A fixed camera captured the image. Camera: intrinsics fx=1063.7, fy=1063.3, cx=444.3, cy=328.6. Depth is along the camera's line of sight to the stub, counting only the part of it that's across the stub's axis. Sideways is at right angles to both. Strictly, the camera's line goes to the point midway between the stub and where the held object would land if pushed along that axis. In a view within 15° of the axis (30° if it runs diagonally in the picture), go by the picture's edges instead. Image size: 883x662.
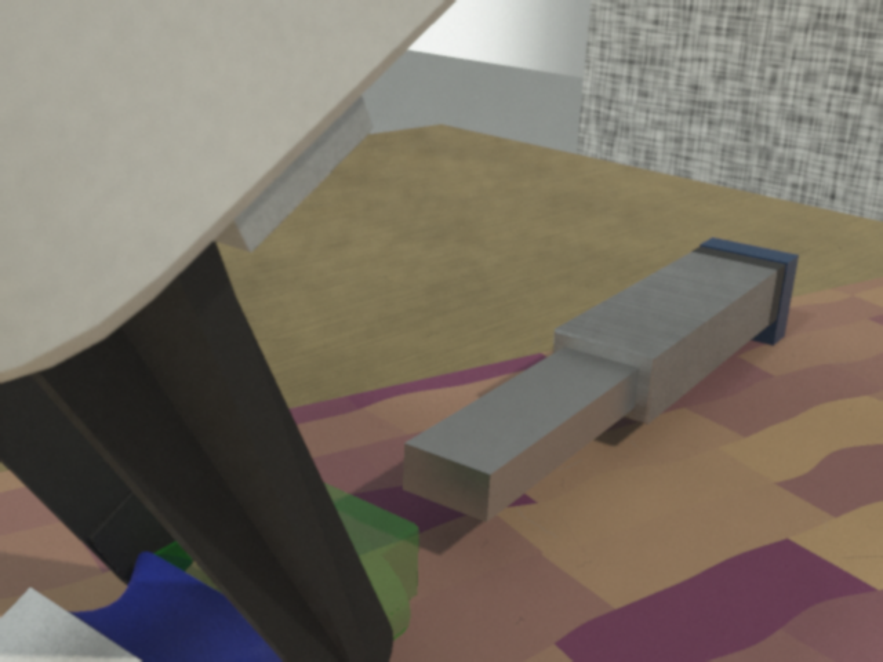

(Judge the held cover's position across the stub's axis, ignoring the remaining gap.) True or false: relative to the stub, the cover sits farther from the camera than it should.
True
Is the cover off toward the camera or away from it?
away
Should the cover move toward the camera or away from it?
toward
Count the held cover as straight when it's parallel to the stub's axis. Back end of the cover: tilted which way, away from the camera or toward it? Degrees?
Away from the camera, 4°
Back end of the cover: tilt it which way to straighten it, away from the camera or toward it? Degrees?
Toward the camera, 4°
